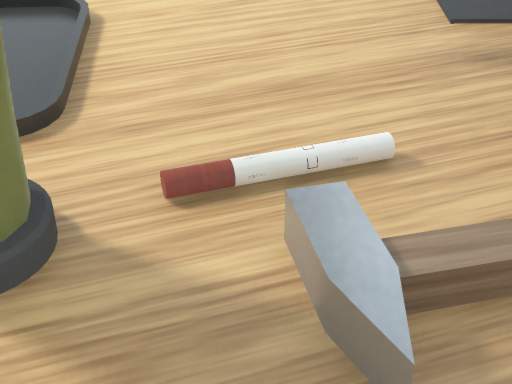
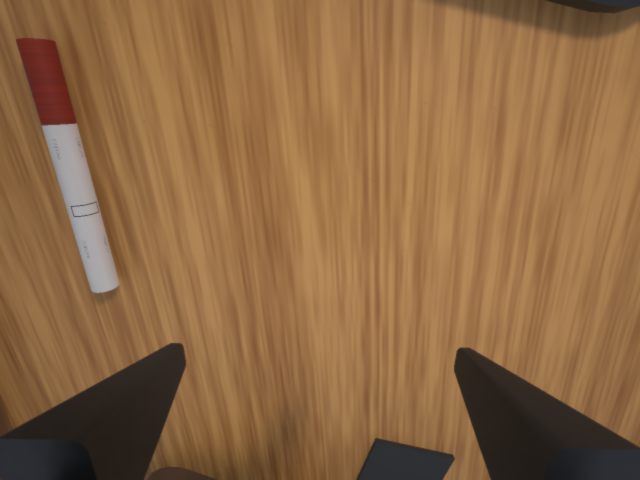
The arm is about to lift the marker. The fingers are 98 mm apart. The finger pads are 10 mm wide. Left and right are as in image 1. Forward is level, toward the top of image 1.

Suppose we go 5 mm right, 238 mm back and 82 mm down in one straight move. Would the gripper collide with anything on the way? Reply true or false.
true
